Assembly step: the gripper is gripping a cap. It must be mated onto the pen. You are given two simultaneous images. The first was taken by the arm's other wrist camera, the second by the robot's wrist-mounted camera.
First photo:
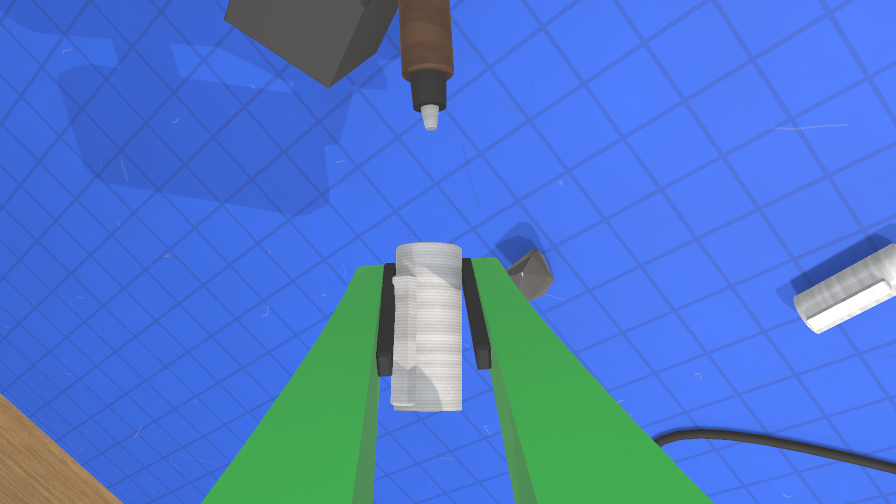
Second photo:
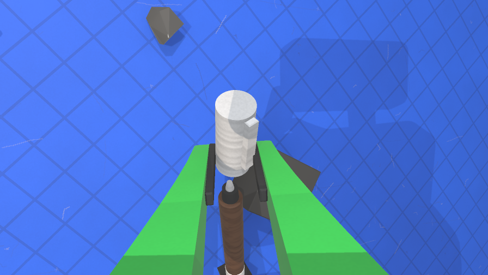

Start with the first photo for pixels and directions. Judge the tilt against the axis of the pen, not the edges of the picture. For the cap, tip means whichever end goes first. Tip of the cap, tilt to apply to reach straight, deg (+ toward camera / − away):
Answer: 2°
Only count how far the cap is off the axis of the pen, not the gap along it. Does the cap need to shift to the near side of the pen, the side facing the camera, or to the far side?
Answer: far
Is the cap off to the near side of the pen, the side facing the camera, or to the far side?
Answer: near
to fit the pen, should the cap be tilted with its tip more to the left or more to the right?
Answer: left
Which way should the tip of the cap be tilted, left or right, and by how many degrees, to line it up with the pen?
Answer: Left, 3 degrees
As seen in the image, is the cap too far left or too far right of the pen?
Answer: Too far left
